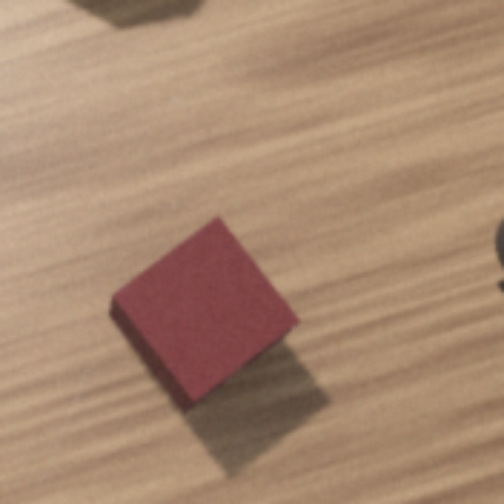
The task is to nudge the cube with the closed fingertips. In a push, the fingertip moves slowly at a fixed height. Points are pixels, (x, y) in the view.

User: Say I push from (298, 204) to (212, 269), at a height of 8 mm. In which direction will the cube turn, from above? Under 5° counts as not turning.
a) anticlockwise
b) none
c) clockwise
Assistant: a
